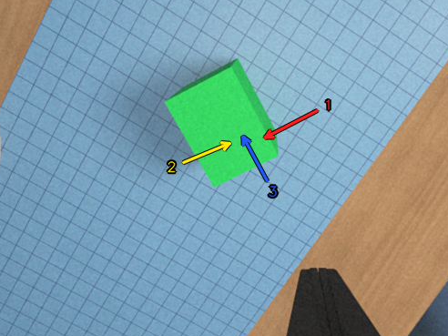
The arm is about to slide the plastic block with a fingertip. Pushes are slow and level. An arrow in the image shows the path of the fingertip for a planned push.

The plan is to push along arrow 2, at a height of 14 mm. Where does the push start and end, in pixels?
From (183, 162) to (229, 143)

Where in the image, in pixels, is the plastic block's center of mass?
(226, 118)

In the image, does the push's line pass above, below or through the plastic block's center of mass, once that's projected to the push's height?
Below it

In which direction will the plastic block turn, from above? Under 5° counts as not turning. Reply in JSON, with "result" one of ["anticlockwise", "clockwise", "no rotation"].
{"result": "anticlockwise"}
